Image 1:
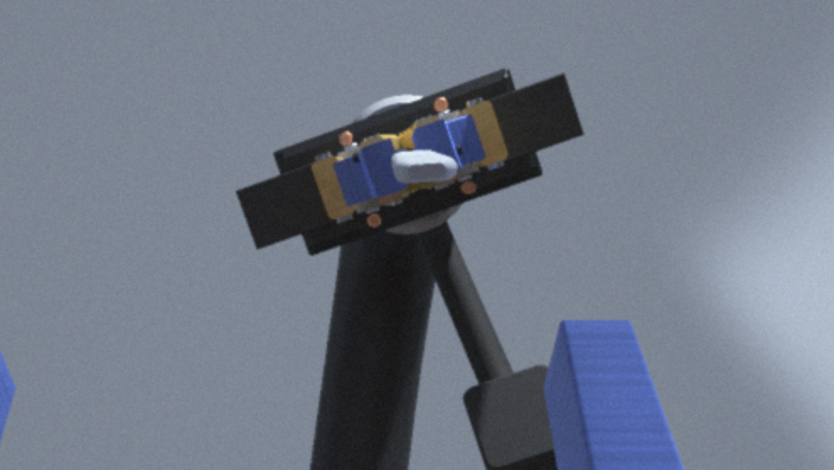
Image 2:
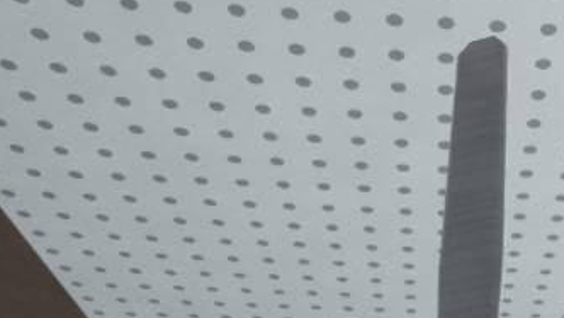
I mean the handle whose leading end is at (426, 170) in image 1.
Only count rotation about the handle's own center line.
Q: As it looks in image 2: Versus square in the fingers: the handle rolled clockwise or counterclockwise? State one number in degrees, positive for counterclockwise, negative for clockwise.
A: 15.5
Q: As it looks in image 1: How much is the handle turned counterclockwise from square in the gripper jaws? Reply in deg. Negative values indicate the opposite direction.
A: -15.5
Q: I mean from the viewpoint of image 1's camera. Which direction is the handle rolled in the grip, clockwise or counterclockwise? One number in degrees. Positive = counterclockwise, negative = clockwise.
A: -15.5
